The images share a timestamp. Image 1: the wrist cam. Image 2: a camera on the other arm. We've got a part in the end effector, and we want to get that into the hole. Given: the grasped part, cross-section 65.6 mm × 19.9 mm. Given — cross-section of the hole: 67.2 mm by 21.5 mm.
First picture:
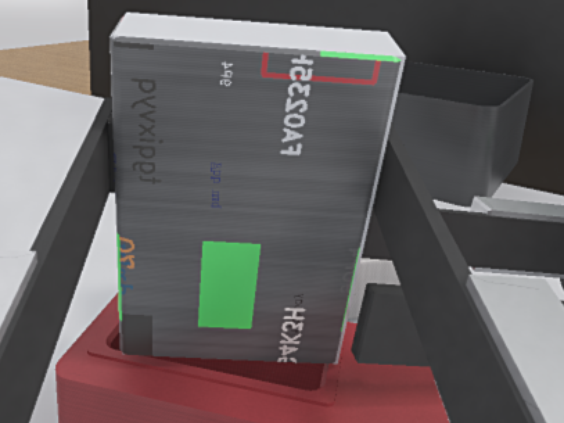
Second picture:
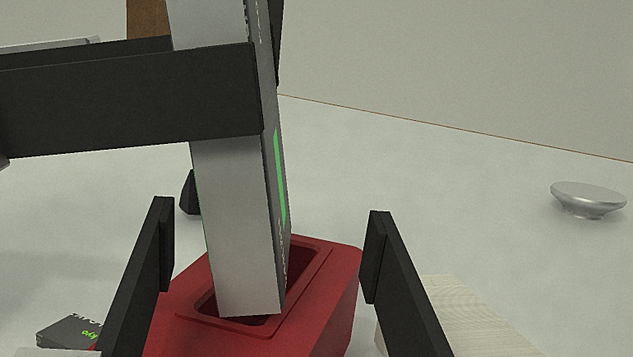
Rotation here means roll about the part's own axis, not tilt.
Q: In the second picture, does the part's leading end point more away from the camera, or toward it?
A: away
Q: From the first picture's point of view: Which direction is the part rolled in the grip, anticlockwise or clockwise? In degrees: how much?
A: 0.0 deg
